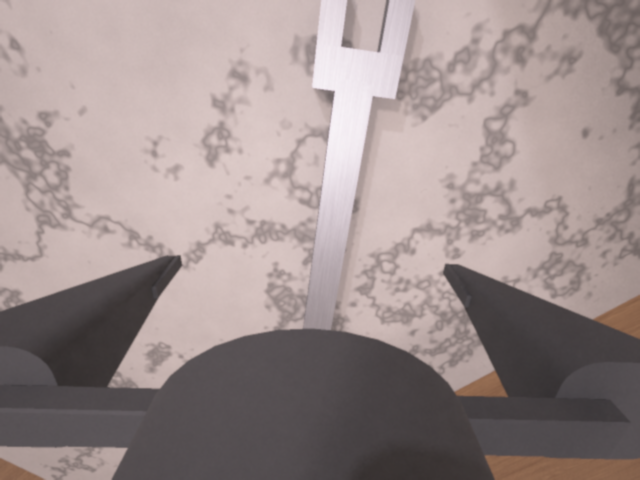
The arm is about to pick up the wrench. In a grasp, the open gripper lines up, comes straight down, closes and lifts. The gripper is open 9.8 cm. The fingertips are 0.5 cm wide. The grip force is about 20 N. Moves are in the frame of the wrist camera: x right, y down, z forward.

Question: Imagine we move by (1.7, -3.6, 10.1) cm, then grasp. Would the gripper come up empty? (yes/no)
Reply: no

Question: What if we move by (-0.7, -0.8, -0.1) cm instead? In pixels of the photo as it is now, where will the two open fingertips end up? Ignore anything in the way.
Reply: (162, 238) and (425, 246)

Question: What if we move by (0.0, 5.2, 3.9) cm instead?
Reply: (215, 361) and (413, 366)

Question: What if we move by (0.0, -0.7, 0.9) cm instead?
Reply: (191, 240) and (435, 248)
